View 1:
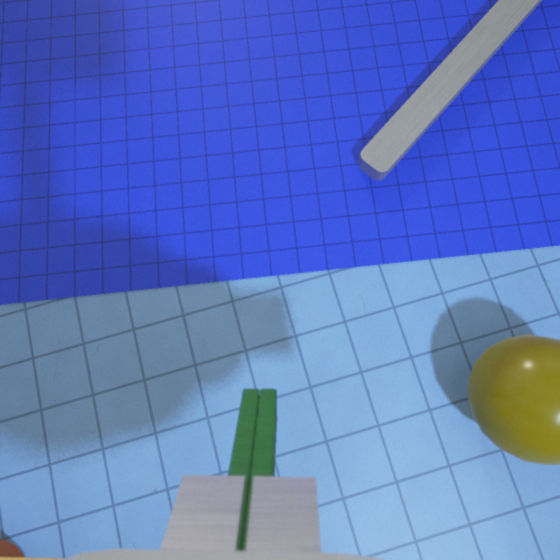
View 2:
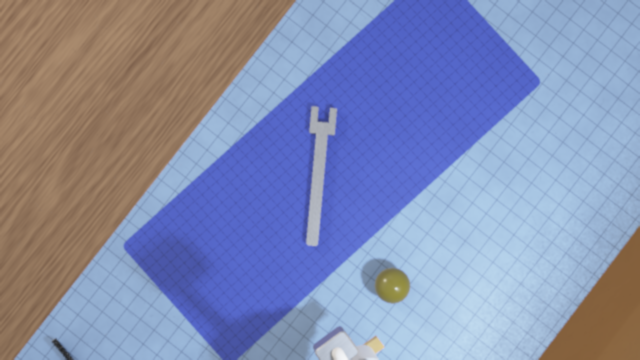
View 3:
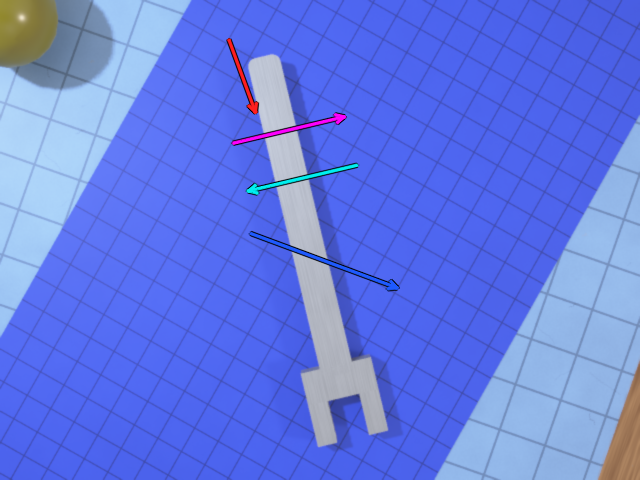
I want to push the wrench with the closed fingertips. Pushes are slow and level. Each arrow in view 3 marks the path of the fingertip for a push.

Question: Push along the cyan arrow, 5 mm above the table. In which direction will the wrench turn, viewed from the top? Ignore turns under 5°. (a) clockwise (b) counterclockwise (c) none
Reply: b
